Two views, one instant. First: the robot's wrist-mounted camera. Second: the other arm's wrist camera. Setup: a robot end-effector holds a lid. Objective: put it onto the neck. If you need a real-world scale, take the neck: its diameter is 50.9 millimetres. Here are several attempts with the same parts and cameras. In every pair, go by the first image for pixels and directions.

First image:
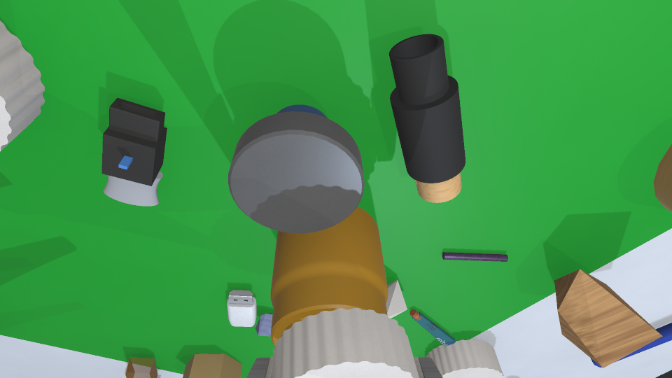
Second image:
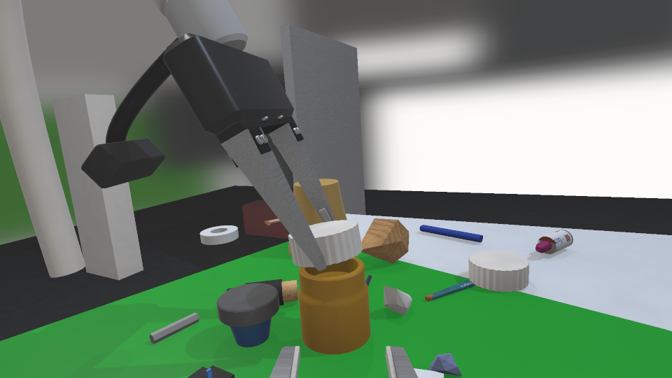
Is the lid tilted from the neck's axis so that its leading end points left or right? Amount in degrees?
4° left

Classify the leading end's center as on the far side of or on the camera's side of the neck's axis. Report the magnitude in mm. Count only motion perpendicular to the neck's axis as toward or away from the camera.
3.1 mm to the camera's side

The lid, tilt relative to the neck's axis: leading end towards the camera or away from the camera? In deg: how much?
7° away
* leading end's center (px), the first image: [341, 352]

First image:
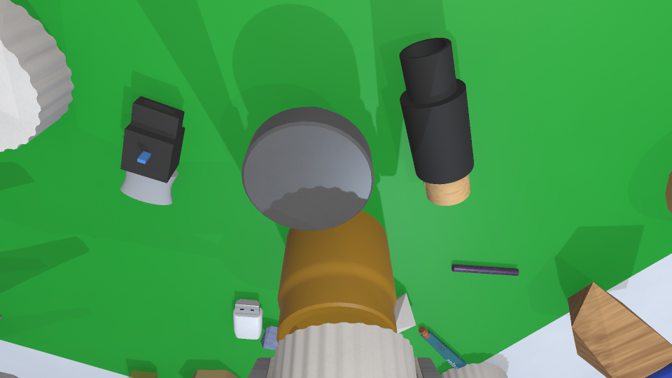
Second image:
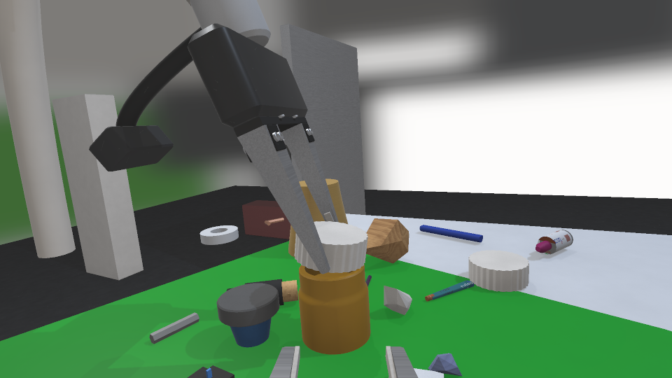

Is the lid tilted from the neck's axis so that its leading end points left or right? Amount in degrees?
0°

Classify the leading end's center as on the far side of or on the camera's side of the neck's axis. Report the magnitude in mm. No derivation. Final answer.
1.4 mm to the camera's side

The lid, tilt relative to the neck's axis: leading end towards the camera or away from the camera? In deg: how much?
9° towards
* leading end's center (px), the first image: [344, 352]

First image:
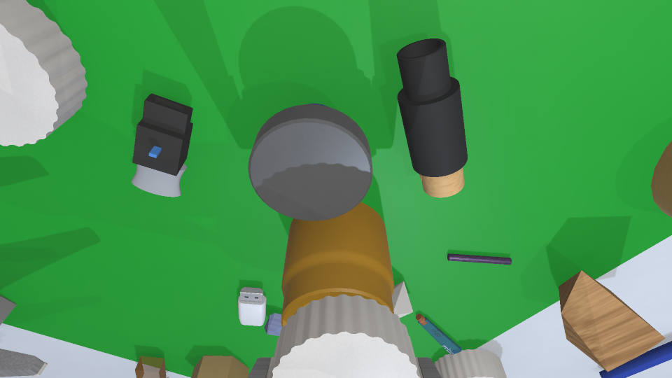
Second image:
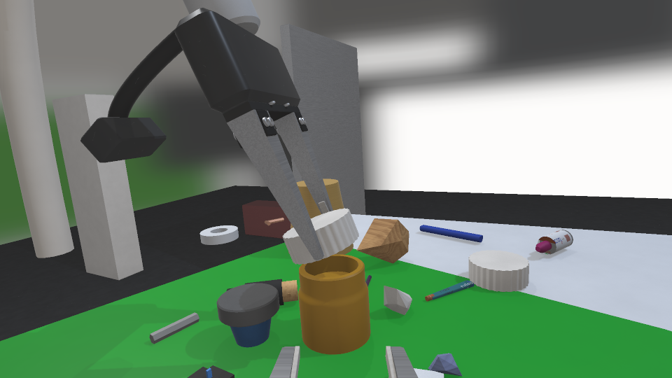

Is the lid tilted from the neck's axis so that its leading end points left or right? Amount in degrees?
0°

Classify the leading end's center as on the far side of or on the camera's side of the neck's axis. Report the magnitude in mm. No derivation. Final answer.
3.8 mm to the camera's side

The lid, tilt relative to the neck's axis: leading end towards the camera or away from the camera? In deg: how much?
18° away
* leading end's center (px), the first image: [343, 351]

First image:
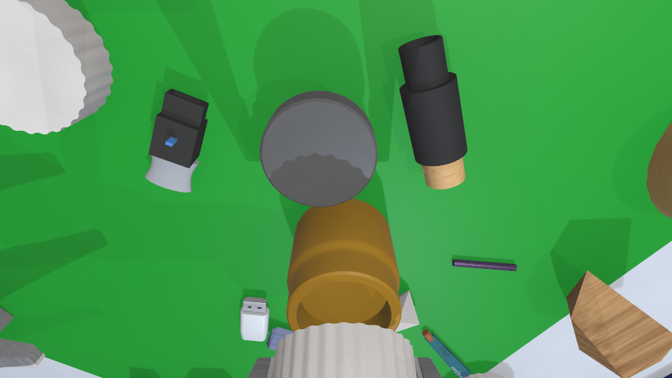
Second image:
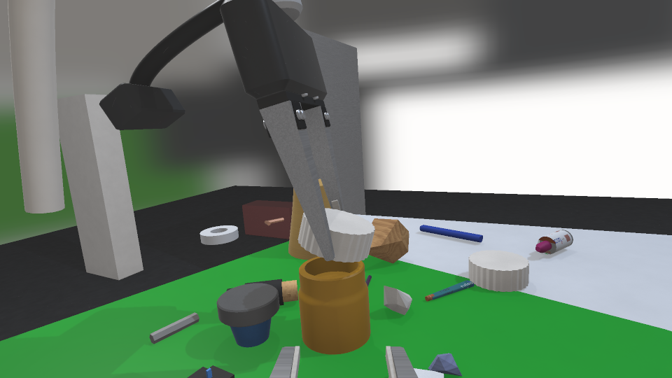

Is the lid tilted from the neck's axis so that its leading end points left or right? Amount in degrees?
0°

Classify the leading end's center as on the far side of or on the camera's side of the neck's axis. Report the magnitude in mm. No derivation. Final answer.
2.7 mm to the far side

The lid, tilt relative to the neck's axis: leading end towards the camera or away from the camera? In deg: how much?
16° towards
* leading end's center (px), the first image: [344, 352]

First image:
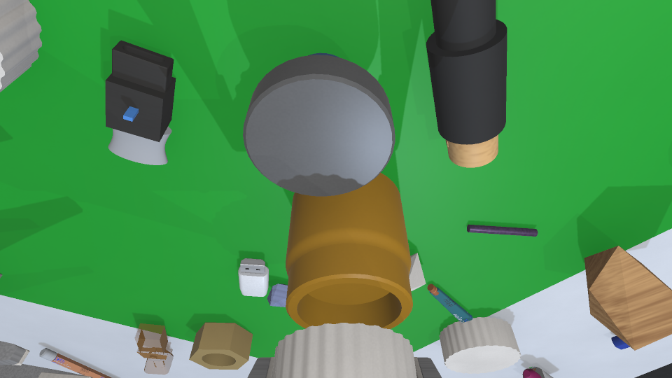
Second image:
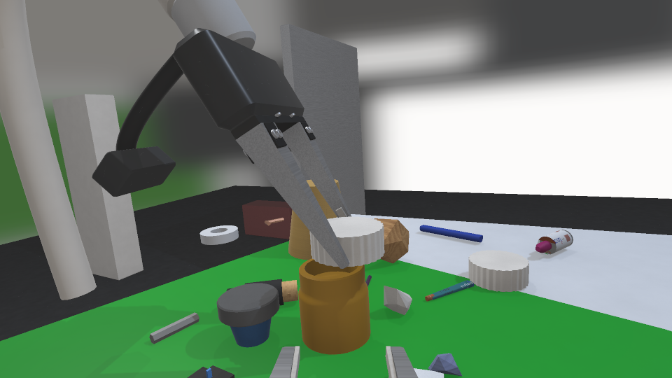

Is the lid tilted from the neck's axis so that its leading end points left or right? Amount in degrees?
0°

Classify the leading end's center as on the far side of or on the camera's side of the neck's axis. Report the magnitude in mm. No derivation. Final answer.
13.6 mm to the far side

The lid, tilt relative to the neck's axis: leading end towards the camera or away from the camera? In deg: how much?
1° towards
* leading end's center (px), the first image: [343, 352]

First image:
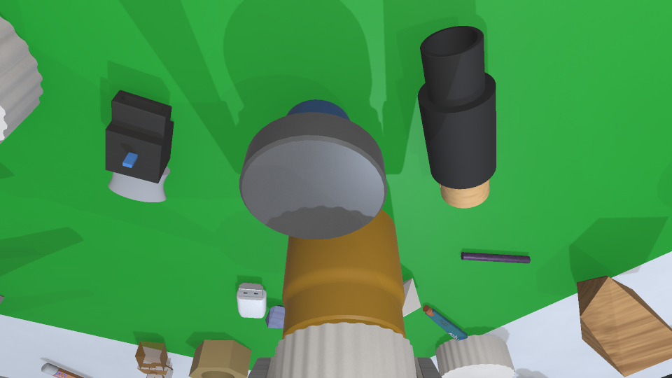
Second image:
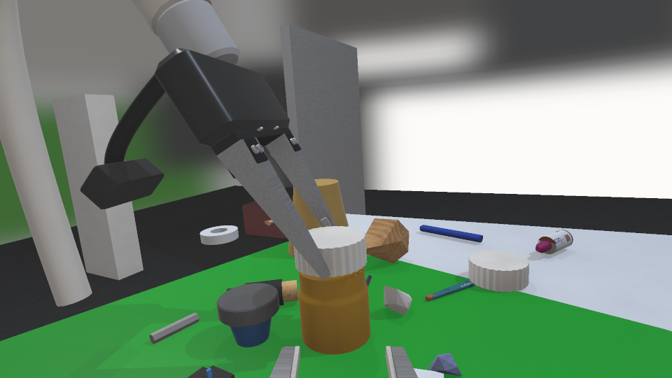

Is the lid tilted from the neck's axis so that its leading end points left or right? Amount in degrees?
0°

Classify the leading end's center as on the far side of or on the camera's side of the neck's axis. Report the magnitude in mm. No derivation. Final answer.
0.0 mm

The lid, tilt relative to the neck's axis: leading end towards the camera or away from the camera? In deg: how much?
0°
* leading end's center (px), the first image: [344, 352]
